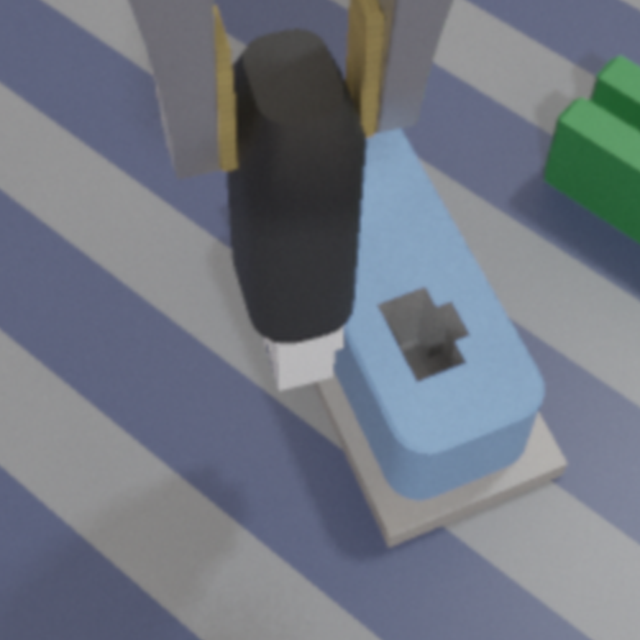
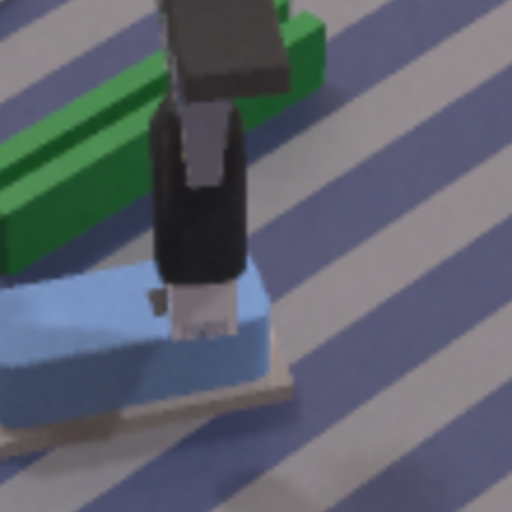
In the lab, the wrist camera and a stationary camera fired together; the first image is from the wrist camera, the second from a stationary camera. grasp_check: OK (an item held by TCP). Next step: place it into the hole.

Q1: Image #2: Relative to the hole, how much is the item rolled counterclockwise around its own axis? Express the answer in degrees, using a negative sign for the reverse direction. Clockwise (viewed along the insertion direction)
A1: -7
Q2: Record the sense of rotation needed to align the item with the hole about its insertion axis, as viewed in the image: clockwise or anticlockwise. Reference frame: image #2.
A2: anticlockwise
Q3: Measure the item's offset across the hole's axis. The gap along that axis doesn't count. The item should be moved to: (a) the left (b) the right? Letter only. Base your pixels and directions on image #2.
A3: a
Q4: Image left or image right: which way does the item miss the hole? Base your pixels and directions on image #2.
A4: Image right
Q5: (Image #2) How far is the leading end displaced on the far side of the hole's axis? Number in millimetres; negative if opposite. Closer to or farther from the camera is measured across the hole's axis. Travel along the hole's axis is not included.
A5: -17.2
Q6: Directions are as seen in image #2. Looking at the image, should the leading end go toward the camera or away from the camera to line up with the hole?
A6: Away
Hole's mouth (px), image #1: [421, 333]
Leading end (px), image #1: [292, 342]
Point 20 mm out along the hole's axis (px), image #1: [434, 253]
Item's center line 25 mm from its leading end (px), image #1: [292, 233]
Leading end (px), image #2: [202, 325]
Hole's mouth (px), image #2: [182, 297]
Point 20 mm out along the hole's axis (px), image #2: [179, 216]
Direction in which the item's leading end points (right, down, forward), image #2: [-0.03, 0.65, 0.76]
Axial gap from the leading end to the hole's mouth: 9.4 mm
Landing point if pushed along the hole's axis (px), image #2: [203, 363]
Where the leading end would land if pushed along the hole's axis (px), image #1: [292, 376]
